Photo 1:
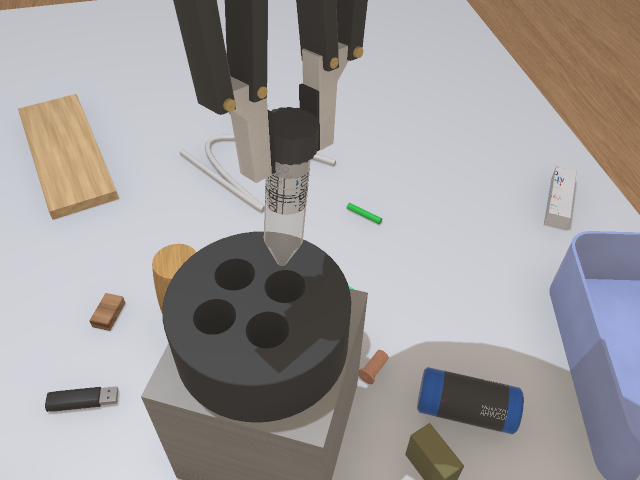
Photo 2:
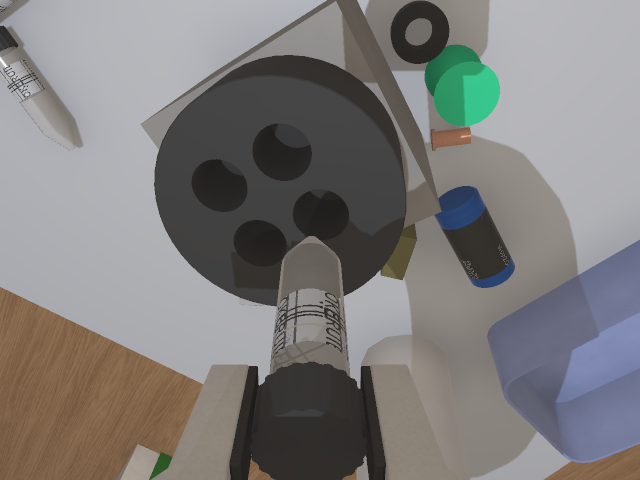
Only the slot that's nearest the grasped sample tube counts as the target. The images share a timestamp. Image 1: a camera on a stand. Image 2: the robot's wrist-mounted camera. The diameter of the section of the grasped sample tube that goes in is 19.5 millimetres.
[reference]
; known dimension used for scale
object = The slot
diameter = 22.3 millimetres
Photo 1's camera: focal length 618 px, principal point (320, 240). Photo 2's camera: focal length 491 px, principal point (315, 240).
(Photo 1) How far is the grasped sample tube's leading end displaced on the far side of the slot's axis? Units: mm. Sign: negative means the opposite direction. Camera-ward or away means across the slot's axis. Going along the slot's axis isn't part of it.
-0.7

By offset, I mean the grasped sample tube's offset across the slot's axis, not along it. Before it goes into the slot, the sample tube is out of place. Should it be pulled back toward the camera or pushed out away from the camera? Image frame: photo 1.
Pushed out

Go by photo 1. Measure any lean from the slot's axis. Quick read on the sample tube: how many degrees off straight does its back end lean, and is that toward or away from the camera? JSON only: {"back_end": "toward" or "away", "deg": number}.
{"back_end": "away", "deg": 4}

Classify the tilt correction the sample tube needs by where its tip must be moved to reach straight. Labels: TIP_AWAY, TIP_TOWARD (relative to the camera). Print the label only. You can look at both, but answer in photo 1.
TIP_AWAY

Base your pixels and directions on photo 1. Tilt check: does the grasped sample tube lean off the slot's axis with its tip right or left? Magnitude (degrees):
5 degrees left

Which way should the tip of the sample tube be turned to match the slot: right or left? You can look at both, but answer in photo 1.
Right
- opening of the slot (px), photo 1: (285, 286)
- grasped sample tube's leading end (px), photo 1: (281, 262)
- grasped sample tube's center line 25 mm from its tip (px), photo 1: (284, 227)
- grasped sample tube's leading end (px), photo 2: (311, 241)
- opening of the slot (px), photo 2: (320, 215)
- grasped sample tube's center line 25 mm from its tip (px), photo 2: (311, 282)
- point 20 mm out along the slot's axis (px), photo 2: (315, 240)
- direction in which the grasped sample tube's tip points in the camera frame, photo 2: [0.00, -0.50, 0.87]
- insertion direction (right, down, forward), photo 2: [0.11, -0.50, 0.86]
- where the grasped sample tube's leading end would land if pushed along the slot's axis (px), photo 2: (317, 215)
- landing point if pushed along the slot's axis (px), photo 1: (283, 287)

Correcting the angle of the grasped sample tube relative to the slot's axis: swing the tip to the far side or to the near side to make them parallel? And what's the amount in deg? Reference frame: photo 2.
1 degree to the near side
